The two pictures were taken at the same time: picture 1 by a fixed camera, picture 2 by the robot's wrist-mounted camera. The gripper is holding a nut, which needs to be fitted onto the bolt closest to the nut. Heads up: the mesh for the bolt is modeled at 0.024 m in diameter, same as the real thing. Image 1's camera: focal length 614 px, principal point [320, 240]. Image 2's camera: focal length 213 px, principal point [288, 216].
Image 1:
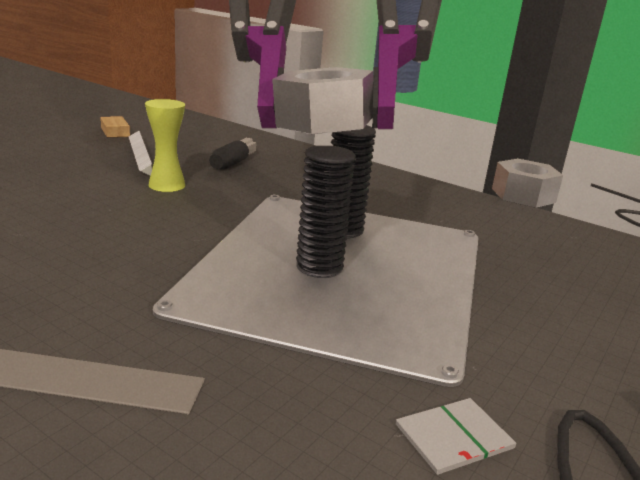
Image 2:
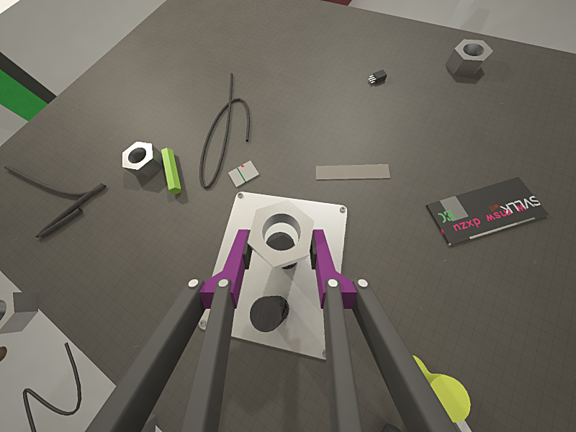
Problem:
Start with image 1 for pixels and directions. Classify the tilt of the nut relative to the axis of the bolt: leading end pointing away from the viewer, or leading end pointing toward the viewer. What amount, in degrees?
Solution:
toward, 1.3 degrees
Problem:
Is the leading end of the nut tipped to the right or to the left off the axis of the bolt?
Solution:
right
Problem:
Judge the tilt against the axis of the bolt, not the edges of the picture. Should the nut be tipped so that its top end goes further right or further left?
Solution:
right
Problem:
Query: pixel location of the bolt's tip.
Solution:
[330, 152]
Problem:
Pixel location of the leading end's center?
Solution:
[325, 122]
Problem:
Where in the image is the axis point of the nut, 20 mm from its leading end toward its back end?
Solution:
[323, 75]
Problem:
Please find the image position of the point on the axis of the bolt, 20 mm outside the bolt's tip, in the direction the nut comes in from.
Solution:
[334, 108]
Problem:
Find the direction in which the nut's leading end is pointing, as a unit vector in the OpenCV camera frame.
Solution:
[0.04, 0.92, 0.40]
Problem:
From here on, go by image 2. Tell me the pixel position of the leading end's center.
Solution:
[281, 238]
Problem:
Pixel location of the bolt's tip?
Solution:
[279, 245]
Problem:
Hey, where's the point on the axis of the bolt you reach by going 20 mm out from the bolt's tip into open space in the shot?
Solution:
[275, 239]
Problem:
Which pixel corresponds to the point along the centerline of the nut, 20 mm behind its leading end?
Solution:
[281, 231]
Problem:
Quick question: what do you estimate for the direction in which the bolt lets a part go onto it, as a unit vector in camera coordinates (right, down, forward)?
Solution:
[0.10, 0.34, 0.93]
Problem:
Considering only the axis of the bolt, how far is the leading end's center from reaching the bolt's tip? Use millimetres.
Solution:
14 mm
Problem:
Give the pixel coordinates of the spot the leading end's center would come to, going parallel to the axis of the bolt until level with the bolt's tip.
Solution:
[283, 243]
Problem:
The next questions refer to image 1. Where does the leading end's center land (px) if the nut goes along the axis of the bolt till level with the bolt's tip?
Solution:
[322, 152]
